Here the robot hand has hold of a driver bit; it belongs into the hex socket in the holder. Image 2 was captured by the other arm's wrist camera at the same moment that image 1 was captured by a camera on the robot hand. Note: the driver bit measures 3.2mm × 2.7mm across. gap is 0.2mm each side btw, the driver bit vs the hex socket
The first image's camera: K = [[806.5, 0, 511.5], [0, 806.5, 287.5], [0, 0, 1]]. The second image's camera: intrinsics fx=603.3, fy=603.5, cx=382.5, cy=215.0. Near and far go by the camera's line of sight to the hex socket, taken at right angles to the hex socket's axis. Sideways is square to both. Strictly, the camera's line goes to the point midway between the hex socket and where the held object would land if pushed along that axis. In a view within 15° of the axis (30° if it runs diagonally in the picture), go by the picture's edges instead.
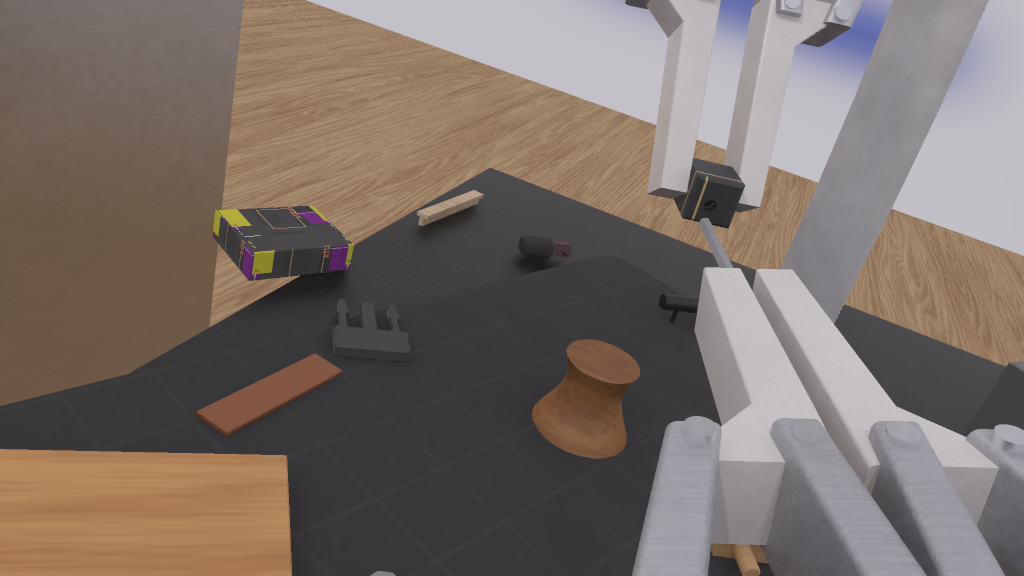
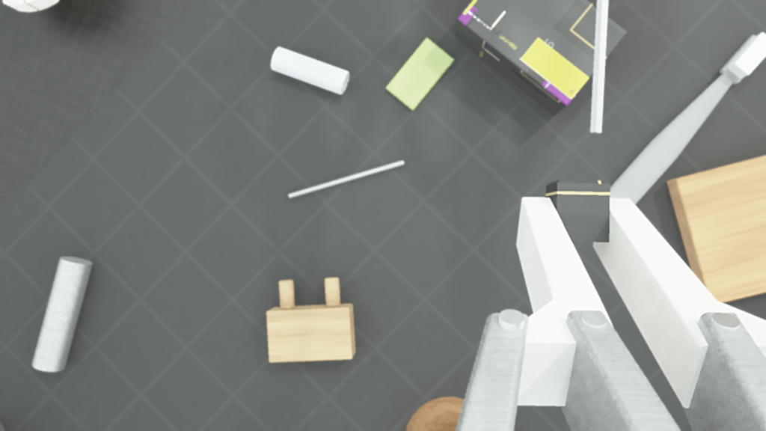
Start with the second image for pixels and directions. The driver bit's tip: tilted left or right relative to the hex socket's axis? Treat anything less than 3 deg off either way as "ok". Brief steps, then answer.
Tip at (595, 133)
30 mm back along its center line: (601, 22)
If it were straight, that would be at (598, 23)
The difference has a component of 3.5 px right
At about 3.92 px/mm, that's 3.5 / 3.92 = 0.9 mm
Its back end leans asin(0.9 / 30) = 2° that way, so its tip points left
Answer: ok
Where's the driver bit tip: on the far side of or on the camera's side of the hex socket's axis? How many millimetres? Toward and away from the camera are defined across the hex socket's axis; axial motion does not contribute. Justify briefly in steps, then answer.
The second image: tip at (595, 133), hex socket at (578, 182)
The first image: tip at (704, 222), hex socket at (710, 206)
Let g be the gap along the axis, d the offset away from the second image's camera, and s the offset to the right in the second image
s ≈ 4.2 mm
In the second image it looks 13.2 mm out along the axis: 1.0 g - 0.07 d = 13.2
In the first image it looks -3.3 mm across the axis (right is positive): -0.88 d - 0.48 s = -3.3
Solving: g = 13.3 mm, d = 1.5 mm
Answer: Far side, 1.5 mm
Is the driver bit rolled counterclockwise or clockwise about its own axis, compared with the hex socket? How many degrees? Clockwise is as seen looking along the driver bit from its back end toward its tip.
Counterclockwise, 12 deg
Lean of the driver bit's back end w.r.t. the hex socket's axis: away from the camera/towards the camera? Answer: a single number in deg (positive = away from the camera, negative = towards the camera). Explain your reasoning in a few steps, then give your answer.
Tip at (595, 133)
30 mm back along its center line: (601, 22)
If it were straight, that would be at (598, 23)
The difference has a component of 0.3 px towards the camera
At about 1.19 px/mm, that's 0.3 / 1.19 = 0.3 mm
Its back end leans asin(0.3 / 30) = 1° that way, so its tip points away from the camera
Answer: -1
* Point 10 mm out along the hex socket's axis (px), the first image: (718, 220)
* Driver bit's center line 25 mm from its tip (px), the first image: (723, 262)
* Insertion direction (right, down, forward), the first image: [0.01, -0.46, 0.89]
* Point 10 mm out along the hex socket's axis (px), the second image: (579, 145)
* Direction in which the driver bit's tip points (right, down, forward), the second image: [-0.05, 1.00, 0.01]
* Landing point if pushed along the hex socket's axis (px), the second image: (594, 182)
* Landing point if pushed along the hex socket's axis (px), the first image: (694, 203)
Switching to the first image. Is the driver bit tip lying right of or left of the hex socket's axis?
Left
